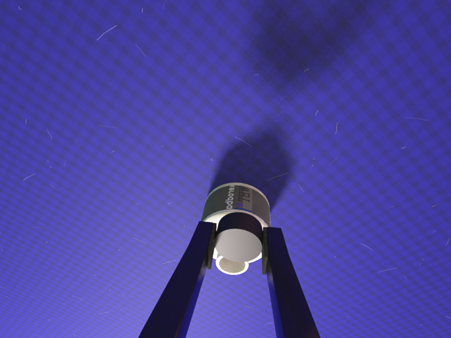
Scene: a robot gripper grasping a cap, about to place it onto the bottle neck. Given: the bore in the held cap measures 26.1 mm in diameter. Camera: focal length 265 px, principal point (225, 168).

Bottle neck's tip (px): (232, 264)
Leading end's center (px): (239, 228)
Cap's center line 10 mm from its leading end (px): (238, 240)
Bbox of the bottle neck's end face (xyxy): [216, 254, 247, 274]
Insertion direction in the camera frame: [0.10, -0.54, 0.84]
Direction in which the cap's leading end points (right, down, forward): [0.13, -0.53, 0.83]
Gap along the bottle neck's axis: 3.9 mm
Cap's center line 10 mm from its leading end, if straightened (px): (239, 240)
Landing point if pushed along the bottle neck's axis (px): (240, 224)
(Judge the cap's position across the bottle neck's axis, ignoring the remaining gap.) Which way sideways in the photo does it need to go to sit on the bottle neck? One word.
left
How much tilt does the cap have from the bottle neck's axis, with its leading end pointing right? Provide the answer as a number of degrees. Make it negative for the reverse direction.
2
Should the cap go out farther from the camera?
Yes
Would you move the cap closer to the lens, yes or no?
No
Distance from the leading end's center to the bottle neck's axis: 41.5 mm
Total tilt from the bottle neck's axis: 2°
